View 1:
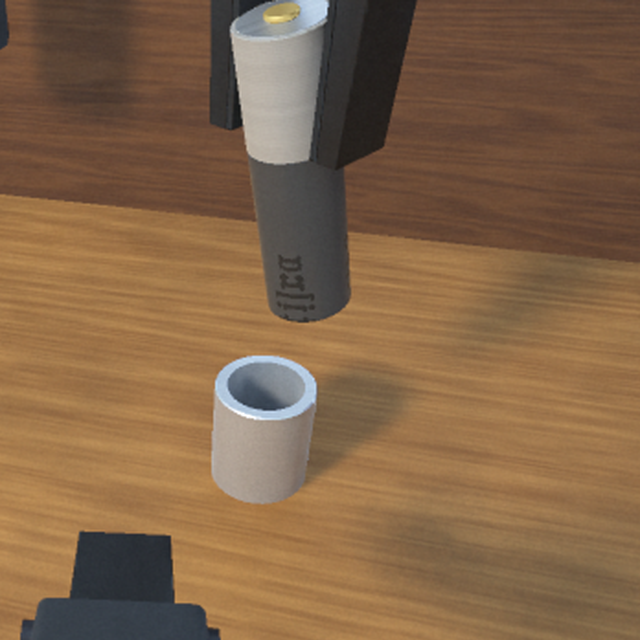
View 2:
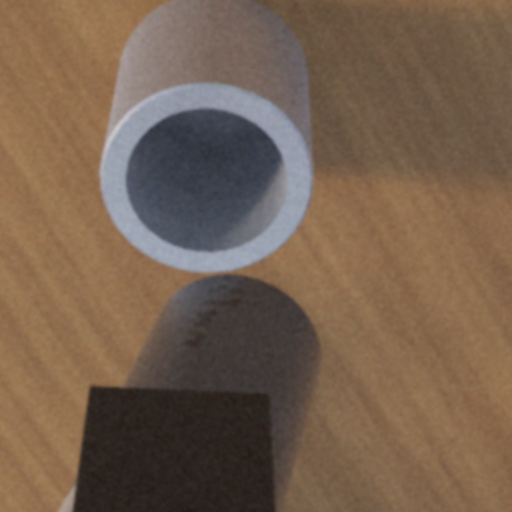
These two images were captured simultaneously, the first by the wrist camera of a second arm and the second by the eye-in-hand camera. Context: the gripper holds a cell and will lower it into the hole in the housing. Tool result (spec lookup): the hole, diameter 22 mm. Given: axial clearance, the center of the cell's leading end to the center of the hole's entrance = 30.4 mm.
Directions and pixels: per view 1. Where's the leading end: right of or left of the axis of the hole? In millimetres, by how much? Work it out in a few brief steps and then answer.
Leading end at (308, 298), hole at (266, 385)
Gap along the axis ≈ 30.4 mm
Pushed straight in, it lands at (297, 389)
Its miss has a component of 31.2 px right
Scale that way ≈ 3.6 px/mm
Offset = 31.2 / 3.6 = 8.7 mm
Final answer: Right, 8.7 mm

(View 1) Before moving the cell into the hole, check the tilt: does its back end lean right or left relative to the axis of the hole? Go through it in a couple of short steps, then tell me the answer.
Leading end at (308, 298)
50 mm back along its center line: (291, 111)
If it were straight, that would be at (334, 103)
The difference has a component of 41.8 px left
At about 4.7 px/mm, that's 41.8 / 4.7 = 8.9 mm
Its back end leans asin(8.9 / 50) = 10° that way, so its leading end points right
Final answer: Left

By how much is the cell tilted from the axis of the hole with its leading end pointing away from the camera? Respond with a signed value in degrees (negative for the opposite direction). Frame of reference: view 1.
4

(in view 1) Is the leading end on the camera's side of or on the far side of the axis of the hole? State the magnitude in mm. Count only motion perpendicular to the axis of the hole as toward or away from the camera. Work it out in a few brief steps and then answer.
View 1: leading end at (308, 298), hole at (266, 385)
View 2: leading end at (235, 352), hole at (206, 181)
Let g be the gap along the axis, d the offset away from view 1's camera, and s the offset to the right in view 1
s ≈ 8.7 mm
In view 1 it looks 23.3 mm out along the axis: 0.78 g + 0.63 d - 0.01 s = 23.3
In view 2 it looks 20.4 mm out along the axis: 0.46 g - 0.54 d + 0.7 s = 20.4
Solving: g = 30.4 mm, d = -0.6 mm
Final answer: Camera's side, 0.6 mm
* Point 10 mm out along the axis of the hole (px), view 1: (268, 357)
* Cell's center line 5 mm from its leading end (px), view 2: (228, 371)
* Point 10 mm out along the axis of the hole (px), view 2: (203, 217)
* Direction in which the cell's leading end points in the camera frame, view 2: [0.20, -0.31, 0.93]
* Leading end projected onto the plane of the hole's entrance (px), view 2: (239, 230)
